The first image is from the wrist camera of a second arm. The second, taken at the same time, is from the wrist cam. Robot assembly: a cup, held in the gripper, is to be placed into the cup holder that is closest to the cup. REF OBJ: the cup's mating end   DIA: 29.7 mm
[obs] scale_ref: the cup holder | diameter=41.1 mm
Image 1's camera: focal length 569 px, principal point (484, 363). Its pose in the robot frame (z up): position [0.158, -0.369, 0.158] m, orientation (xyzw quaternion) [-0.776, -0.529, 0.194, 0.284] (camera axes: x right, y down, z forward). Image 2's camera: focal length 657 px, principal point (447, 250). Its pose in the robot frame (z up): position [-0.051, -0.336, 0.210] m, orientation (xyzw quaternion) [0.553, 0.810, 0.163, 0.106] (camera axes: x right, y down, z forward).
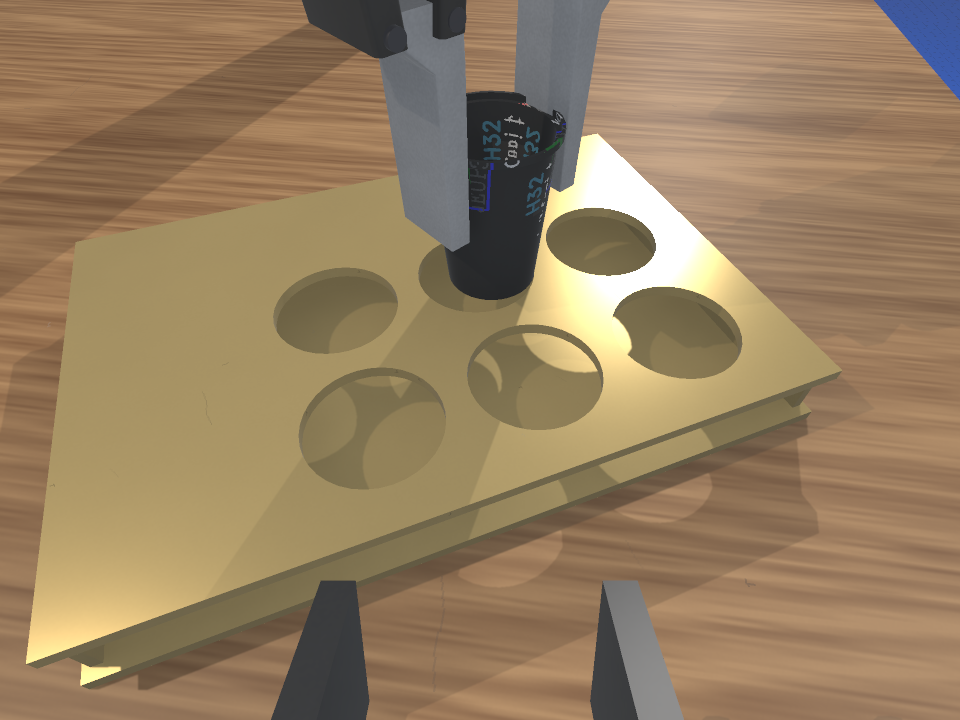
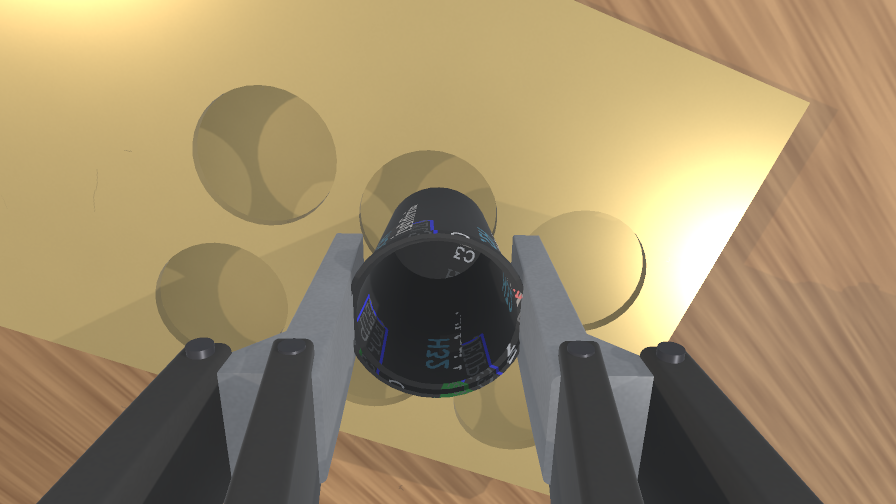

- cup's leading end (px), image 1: (491, 271)
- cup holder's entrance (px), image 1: (476, 271)
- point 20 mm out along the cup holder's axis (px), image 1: (475, 224)
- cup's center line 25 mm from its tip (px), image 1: (491, 210)
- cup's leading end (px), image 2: (437, 235)
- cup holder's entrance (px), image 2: (428, 217)
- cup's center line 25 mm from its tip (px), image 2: (437, 268)
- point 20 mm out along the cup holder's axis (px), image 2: (426, 242)
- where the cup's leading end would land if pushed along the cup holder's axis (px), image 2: (437, 233)
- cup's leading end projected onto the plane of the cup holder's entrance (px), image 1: (491, 274)

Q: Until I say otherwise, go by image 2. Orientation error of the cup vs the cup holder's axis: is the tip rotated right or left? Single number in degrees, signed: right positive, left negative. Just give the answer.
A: 0.0

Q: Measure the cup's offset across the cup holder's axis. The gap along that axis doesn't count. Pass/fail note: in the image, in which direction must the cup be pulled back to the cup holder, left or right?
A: Left

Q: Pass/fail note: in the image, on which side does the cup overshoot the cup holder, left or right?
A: Right

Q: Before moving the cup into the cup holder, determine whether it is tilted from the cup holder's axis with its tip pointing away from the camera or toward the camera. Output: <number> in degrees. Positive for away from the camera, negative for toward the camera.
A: 0.4

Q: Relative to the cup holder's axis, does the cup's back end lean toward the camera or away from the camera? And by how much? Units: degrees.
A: 0.4° toward

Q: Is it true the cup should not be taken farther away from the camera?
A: Yes

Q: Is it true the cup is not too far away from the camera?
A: No
